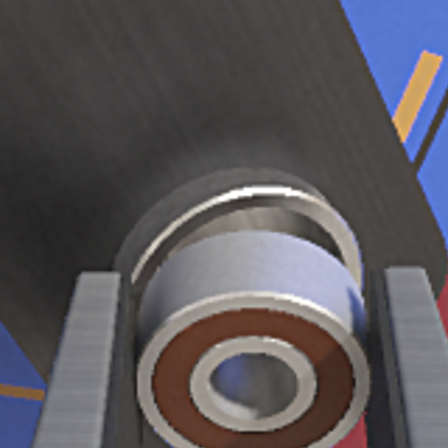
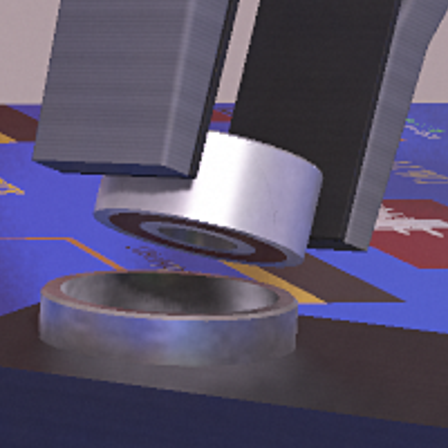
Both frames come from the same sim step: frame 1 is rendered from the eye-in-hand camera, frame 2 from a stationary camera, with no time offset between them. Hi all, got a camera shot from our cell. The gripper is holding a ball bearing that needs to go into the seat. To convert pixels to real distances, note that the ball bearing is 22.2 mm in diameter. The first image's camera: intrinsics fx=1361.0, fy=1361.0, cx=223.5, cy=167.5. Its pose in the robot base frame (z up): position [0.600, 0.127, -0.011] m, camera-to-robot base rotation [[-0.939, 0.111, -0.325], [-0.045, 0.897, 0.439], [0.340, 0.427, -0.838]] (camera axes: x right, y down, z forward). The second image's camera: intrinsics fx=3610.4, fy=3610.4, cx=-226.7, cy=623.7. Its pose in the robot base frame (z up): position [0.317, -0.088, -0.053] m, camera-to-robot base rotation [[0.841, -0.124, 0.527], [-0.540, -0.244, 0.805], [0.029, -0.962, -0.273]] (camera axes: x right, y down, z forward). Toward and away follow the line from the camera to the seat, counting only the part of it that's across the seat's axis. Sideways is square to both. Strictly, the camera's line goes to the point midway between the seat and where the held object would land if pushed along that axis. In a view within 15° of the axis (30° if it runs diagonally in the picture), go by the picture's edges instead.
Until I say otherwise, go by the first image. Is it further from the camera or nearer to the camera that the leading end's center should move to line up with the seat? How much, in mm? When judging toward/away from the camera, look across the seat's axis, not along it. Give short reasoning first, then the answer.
The first image: leading end at (252, 321), seat at (246, 305)
The second image: leading end at (197, 238), seat at (169, 292)
Let g be the gap along the axis, d the offset away from the first image's camera, and s the offset to the right in the first image
s ≈ -0.4 mm
In the first image it looks 1.6 mm out along the axis: 0.62 g + 0.78 d = 1.6
In the second image it looks 5.7 mm out along the axis: 0.98 g + 0.06 d - 0.17 s = 5.7
Solving: g = 5.9 mm, d = -2.6 mm
Answer: 2.6 mm further
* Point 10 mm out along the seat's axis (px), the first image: (282, 358)
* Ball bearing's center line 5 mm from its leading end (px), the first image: (252, 355)
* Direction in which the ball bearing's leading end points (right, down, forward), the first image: [0.01, -0.56, 0.83]
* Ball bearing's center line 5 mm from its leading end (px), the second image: (208, 191)
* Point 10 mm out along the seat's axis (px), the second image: (174, 196)
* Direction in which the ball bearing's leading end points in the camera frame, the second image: [-0.24, 0.97, -0.03]
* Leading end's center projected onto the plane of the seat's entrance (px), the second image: (194, 294)
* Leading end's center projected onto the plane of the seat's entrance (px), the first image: (231, 291)
